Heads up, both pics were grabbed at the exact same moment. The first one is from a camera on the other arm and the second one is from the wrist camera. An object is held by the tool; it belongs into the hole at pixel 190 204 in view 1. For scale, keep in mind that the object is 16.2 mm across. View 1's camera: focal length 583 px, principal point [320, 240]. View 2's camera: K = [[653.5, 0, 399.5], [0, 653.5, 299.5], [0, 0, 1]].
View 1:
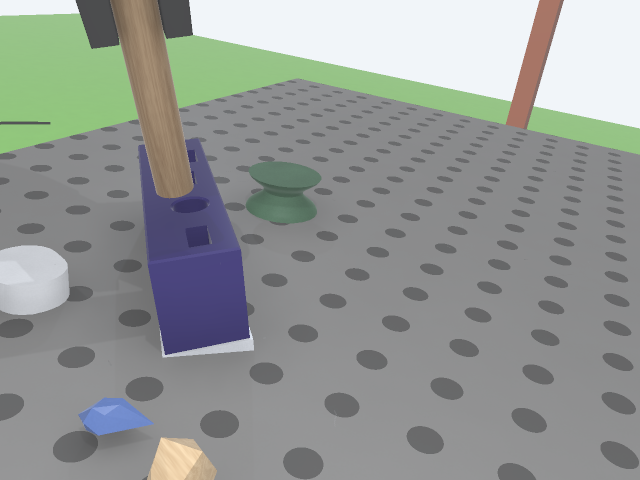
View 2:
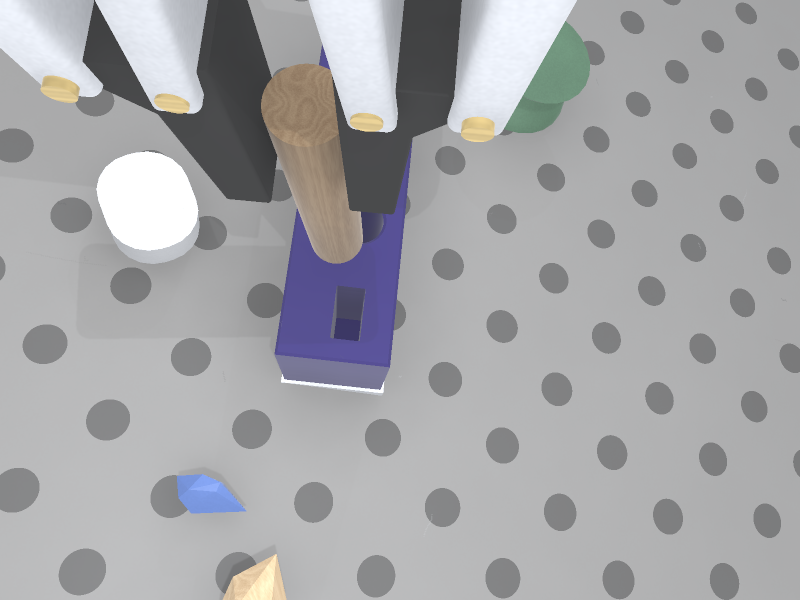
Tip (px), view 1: [174, 188]
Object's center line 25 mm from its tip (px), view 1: [163, 136]
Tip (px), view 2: [336, 238]
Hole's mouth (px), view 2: [359, 219]
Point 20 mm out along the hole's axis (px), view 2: [361, 193]
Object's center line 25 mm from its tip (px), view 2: [331, 213]
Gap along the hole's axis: 15 mm
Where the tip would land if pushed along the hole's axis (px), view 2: [336, 255]
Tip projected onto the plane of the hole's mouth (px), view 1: [179, 218]

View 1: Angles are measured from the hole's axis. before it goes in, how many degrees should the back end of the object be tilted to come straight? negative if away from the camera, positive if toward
-7°

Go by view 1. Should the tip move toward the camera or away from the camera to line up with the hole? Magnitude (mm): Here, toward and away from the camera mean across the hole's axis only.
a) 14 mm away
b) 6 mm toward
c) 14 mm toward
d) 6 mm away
a

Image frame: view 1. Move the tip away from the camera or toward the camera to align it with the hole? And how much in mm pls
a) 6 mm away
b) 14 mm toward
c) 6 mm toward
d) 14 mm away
d

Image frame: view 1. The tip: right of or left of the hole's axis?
Left

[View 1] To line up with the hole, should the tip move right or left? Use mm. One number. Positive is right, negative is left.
6
